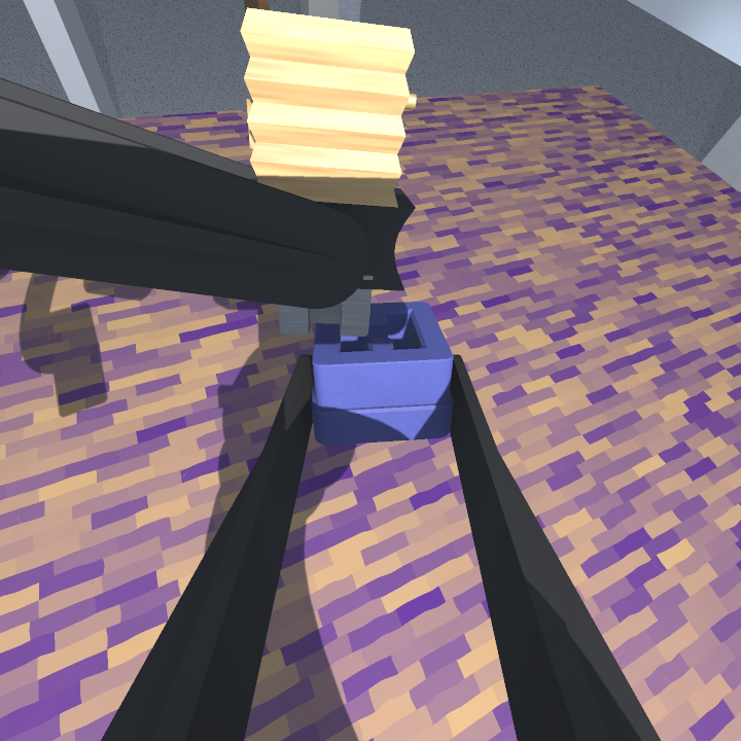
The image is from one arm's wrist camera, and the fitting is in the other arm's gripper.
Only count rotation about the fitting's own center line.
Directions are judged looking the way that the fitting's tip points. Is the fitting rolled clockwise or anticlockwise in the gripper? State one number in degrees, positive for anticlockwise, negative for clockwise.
-21

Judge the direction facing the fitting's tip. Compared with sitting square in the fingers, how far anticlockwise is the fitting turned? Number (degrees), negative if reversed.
21

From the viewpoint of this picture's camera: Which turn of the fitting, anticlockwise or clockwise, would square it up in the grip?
anticlockwise

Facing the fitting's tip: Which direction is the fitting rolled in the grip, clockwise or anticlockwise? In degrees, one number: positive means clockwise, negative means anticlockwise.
-21
